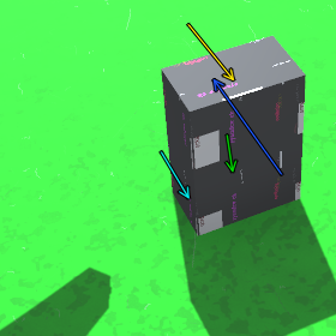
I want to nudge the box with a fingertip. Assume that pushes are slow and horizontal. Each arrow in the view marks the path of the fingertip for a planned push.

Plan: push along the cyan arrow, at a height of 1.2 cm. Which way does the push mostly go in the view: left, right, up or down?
down

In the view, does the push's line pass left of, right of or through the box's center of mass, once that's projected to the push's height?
Left of it

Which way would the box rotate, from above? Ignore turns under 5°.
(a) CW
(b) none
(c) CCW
c
